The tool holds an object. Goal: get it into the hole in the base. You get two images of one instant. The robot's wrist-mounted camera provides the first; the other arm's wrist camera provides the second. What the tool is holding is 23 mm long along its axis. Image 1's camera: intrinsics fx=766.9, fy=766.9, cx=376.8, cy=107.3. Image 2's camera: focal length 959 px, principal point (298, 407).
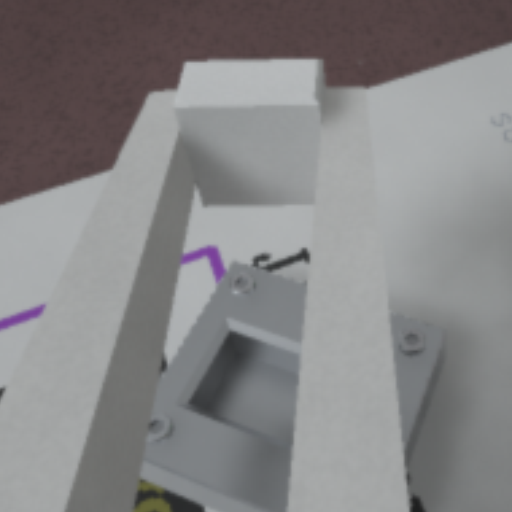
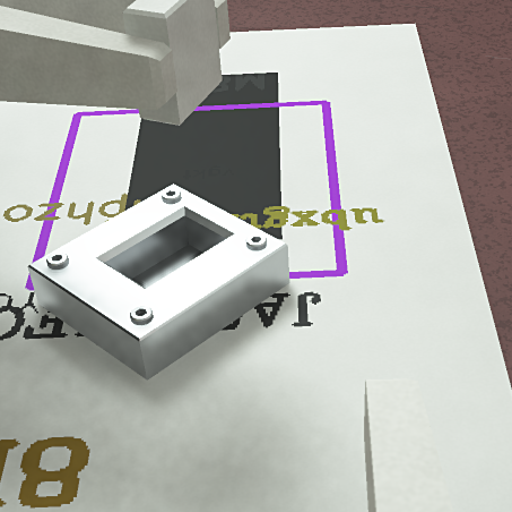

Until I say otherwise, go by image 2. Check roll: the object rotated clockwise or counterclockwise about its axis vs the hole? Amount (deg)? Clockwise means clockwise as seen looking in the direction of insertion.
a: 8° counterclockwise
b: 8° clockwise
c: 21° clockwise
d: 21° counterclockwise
d

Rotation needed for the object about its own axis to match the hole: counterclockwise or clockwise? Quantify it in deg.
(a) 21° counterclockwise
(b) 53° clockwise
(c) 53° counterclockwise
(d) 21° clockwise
d
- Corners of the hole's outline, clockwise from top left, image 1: (228, 325), (352, 369), (317, 451), (186, 399)
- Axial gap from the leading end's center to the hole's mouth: 4.3 cm
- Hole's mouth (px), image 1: (270, 384)
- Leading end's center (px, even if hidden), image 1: (270, 185)
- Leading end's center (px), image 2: (182, 101)
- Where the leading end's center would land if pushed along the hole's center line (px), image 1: (297, 323)
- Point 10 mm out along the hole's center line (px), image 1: (263, 358)
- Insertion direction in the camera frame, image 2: [0.04, 0.70, 0.71]
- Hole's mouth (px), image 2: (165, 245)
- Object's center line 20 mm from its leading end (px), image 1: (252, 95)

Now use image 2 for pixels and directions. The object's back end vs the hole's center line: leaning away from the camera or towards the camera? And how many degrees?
0°

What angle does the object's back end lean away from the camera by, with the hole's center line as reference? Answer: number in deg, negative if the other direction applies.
0
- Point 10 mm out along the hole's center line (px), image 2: (160, 211)
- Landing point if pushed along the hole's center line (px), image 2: (203, 265)

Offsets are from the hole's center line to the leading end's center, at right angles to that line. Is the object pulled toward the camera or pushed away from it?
pulled

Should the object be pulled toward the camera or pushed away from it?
pushed
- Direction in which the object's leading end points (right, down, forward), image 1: [0.03, 0.72, 0.70]

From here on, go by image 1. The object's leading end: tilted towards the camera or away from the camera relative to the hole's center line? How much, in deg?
0°

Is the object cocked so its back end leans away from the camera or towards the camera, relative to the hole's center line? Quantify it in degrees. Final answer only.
0°

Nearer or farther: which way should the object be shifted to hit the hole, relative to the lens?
Nearer
